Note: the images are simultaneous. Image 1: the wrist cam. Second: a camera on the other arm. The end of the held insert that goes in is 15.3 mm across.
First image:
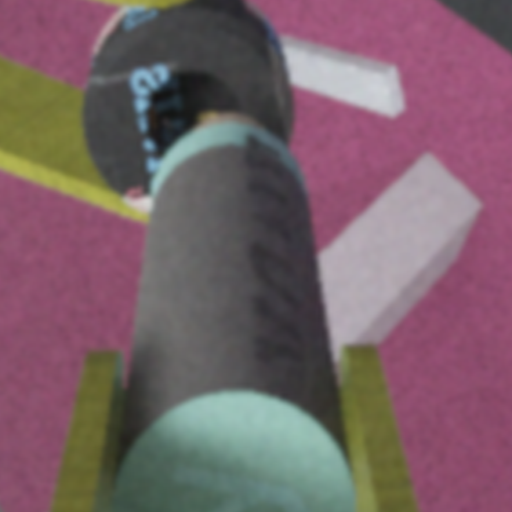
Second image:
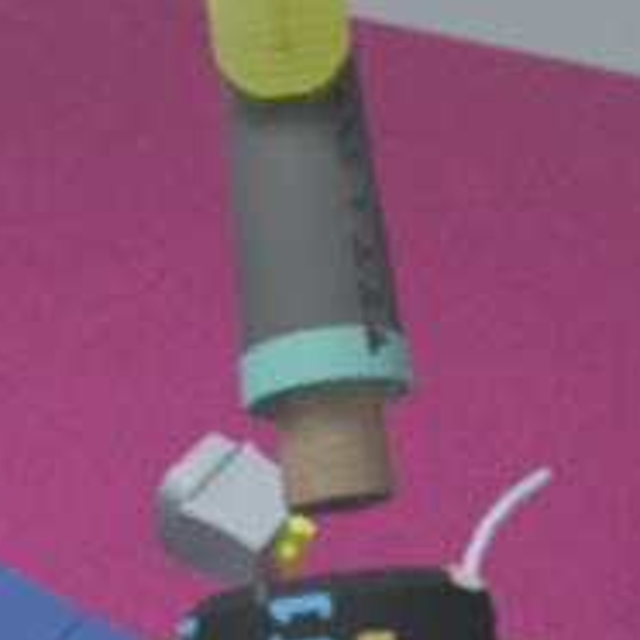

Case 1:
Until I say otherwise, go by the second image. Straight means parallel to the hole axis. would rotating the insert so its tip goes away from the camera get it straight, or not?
no
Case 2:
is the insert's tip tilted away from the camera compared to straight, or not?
yes
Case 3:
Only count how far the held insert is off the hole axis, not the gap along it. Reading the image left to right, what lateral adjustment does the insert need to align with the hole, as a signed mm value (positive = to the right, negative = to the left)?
-2 mm
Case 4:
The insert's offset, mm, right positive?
2 mm
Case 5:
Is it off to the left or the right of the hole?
right
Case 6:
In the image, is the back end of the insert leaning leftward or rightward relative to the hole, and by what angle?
Leftward, 2°
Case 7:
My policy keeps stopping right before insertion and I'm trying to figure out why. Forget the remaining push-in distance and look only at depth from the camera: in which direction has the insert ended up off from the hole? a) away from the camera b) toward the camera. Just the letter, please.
a
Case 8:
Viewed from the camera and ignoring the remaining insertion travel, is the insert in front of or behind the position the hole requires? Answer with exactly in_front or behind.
behind
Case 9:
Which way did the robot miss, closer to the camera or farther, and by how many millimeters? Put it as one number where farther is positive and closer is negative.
+6 mm
